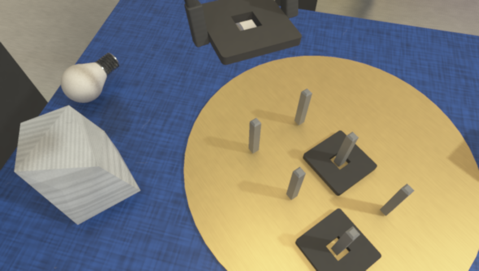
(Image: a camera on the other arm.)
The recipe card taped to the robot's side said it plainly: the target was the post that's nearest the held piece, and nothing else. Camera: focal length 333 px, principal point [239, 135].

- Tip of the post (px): [255, 121]
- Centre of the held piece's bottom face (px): [245, 29]
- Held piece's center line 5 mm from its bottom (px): [246, 21]
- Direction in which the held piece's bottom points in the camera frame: [-0.04, 0.56, 0.82]
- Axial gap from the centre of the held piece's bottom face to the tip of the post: 84.8 mm
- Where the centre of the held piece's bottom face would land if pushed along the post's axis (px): [244, 121]
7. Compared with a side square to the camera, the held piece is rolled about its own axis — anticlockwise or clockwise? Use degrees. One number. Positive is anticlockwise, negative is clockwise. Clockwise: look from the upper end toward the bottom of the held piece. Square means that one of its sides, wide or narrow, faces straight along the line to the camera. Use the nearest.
26
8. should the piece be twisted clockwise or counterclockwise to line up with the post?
counterclockwise
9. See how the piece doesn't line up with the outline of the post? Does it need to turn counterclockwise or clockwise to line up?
counterclockwise
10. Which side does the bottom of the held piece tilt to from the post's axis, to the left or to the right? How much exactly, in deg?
Left, 2 deg
